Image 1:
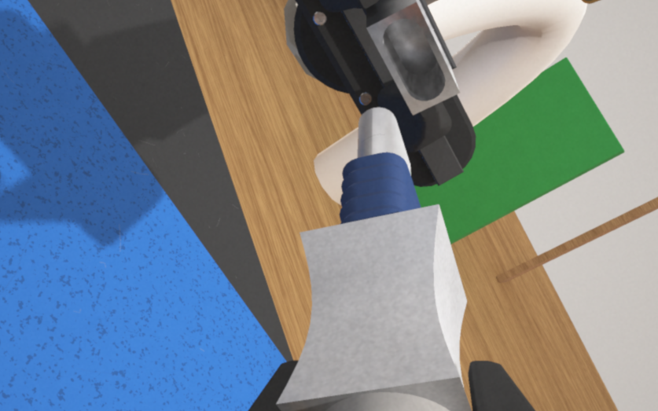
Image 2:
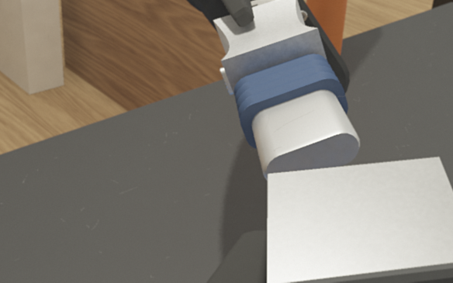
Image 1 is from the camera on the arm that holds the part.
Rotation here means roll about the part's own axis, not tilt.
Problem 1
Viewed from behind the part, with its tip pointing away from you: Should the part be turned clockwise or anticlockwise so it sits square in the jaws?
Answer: clockwise
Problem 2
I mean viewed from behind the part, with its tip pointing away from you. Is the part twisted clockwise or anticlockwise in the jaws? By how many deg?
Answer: 16° anticlockwise
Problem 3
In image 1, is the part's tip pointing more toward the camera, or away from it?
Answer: away
